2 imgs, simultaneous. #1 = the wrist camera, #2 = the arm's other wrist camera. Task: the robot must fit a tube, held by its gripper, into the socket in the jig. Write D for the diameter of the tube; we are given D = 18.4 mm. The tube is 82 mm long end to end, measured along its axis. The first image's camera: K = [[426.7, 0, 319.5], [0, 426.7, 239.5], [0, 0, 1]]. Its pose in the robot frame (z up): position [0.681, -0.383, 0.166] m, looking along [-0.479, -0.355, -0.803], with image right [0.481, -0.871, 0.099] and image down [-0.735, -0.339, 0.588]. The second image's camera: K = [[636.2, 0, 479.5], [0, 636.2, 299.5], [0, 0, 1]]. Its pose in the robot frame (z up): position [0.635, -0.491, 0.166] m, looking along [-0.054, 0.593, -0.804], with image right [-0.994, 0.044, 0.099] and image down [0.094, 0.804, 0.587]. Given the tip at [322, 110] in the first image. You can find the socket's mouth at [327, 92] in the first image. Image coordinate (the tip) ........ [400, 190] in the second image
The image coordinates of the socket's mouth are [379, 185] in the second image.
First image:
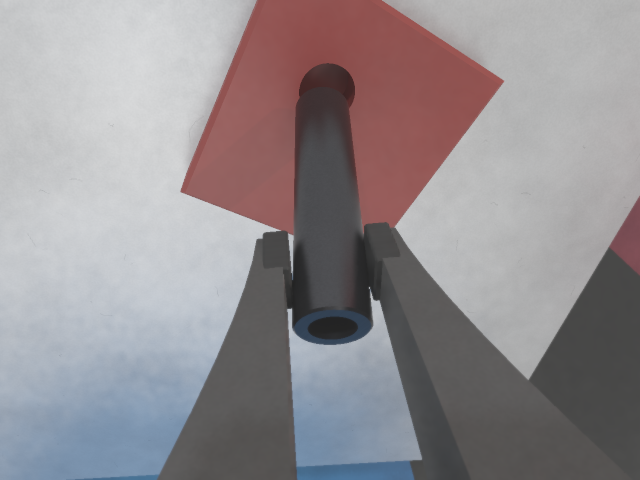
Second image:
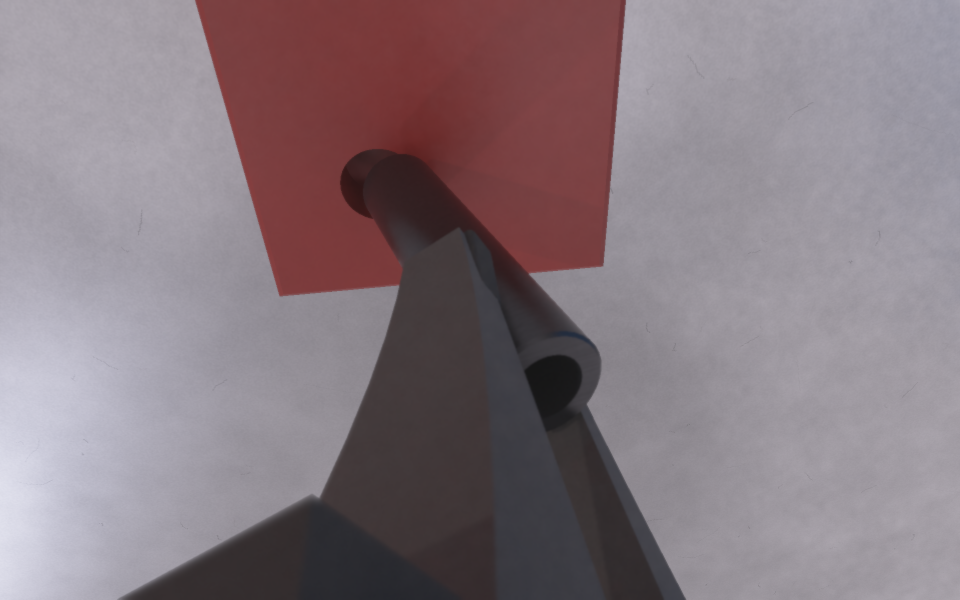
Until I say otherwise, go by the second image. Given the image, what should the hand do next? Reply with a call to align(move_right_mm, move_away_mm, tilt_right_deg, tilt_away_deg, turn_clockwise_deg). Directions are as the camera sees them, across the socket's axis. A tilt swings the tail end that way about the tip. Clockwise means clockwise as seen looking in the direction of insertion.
align(-5.1, 1.1, -15, 7, 0)
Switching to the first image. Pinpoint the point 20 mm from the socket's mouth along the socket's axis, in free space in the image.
[334, 113]
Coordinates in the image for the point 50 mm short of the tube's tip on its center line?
[327, 221]
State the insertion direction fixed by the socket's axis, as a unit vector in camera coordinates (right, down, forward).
[-0.10, -0.59, 0.80]
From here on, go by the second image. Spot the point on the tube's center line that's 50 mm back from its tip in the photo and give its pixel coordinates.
[470, 284]
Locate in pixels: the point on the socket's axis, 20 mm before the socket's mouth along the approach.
[377, 224]
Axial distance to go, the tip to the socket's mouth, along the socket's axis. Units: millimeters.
4.5 mm
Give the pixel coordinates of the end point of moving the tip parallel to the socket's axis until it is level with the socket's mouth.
[400, 182]
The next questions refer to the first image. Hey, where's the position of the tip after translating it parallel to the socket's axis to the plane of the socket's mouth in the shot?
[320, 106]
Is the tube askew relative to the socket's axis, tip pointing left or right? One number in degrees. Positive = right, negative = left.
+8.6
